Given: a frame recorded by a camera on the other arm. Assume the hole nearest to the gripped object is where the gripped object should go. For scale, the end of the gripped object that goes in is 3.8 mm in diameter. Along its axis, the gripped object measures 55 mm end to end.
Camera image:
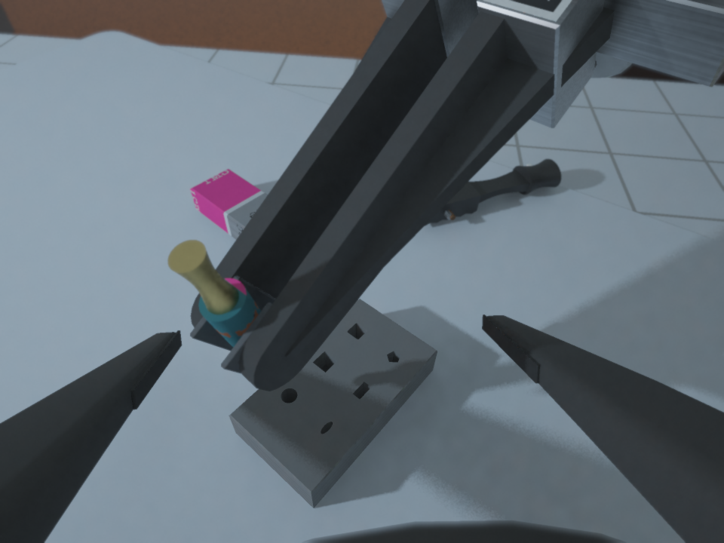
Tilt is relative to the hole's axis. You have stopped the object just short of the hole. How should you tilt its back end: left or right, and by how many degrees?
Right, 12°
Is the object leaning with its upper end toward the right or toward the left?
Its upper end is leaning toward the left.
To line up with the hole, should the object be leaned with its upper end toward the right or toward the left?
Its upper end should be leaned toward the right.
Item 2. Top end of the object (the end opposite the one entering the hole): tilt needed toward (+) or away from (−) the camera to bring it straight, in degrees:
-7°
